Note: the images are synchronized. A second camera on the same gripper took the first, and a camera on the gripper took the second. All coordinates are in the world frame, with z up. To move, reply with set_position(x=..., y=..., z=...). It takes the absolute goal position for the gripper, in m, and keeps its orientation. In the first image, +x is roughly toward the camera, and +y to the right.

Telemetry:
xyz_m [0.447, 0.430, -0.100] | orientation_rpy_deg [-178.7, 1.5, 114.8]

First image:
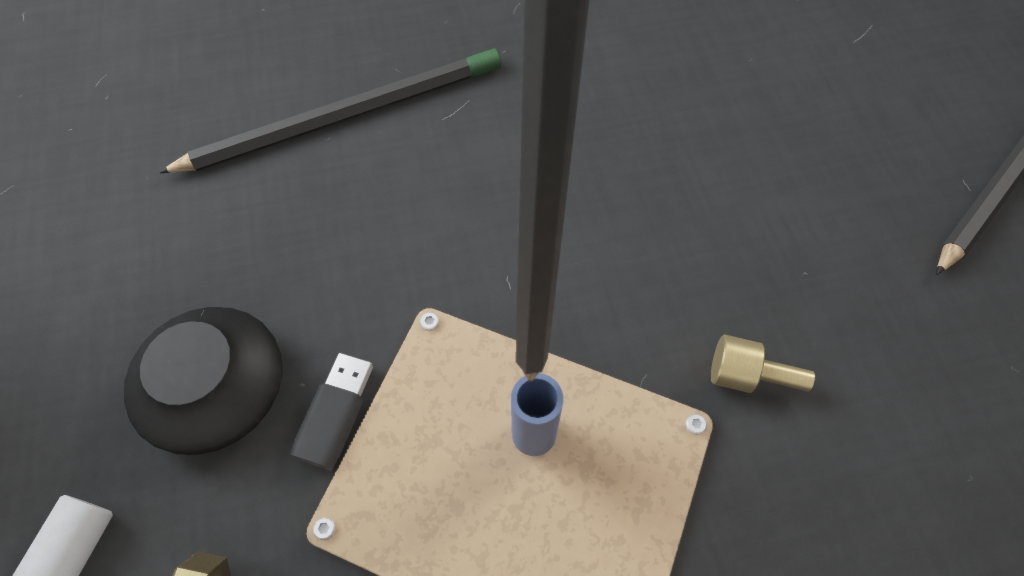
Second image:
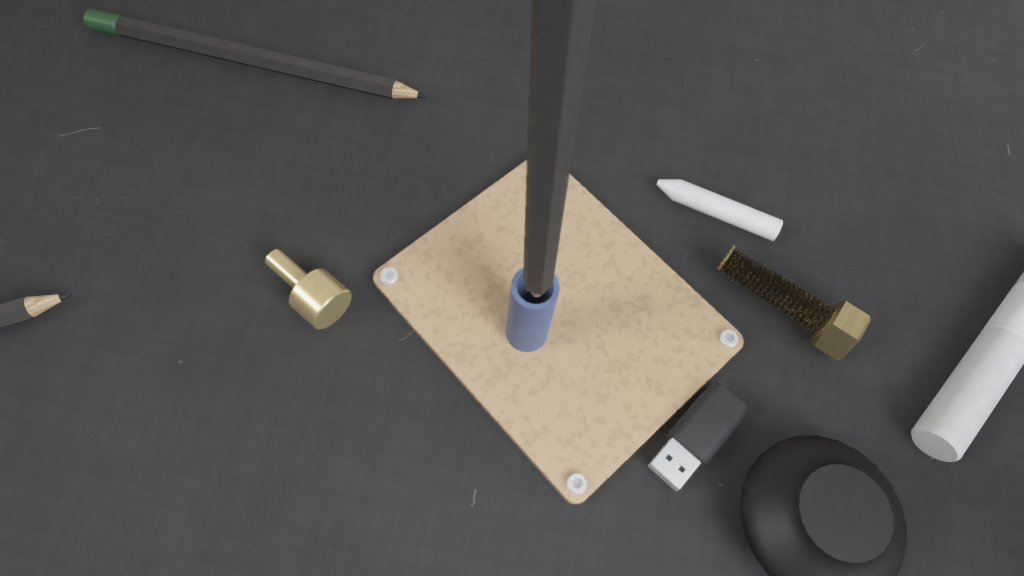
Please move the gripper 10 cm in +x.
set_position(x=0.547, y=0.430, z=-0.100)
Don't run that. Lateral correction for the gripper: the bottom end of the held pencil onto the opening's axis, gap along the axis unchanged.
set_position(x=0.451, y=0.432, z=-0.100)
